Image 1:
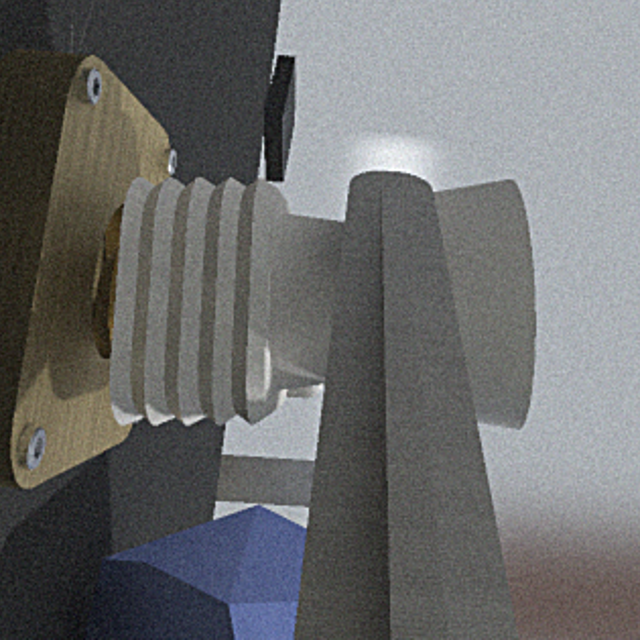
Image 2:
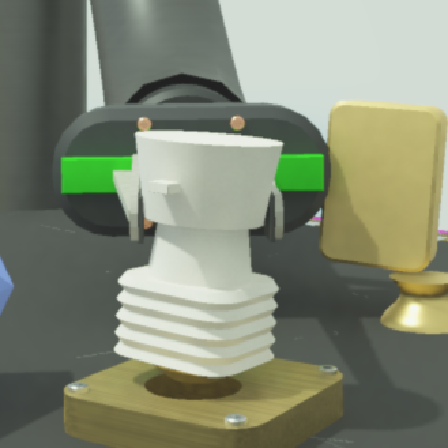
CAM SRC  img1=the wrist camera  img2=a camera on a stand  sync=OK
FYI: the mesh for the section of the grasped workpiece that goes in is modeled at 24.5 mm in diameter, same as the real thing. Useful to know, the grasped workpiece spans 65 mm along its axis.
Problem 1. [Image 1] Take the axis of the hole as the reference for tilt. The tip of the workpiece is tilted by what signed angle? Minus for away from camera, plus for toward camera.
-2°
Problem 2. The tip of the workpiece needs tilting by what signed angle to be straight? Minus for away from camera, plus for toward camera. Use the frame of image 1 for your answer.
+2°
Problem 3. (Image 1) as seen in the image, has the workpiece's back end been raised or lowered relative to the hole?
it's been raised.
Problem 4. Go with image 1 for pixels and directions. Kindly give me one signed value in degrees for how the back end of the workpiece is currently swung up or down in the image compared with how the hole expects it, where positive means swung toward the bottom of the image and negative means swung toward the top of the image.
-4°
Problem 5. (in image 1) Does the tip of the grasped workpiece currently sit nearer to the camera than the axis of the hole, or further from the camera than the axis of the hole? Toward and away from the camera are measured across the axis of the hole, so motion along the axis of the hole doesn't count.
Nearer
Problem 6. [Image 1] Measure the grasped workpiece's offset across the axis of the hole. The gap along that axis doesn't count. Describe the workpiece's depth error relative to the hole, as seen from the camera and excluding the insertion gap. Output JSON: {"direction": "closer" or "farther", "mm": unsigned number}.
{"direction": "closer", "mm": 5}
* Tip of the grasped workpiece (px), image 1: (110, 299)
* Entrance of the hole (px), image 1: (118, 279)
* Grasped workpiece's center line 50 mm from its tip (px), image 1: (421, 300)
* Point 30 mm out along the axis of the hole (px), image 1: (296, 293)
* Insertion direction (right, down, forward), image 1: [-1.00, -0.08, -0.03]
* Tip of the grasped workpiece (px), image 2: (192, 375)
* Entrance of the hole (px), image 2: (192, 385)
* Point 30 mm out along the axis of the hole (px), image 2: (191, 272)
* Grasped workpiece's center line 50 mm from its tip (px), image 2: (205, 192)
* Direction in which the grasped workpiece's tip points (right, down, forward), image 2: [-0.06, 1.00, 0.07]
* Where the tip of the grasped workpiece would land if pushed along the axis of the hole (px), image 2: (192, 378)
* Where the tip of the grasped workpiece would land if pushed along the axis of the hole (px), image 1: (106, 298)
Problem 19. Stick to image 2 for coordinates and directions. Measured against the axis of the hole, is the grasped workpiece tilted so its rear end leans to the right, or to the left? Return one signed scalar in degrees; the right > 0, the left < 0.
4
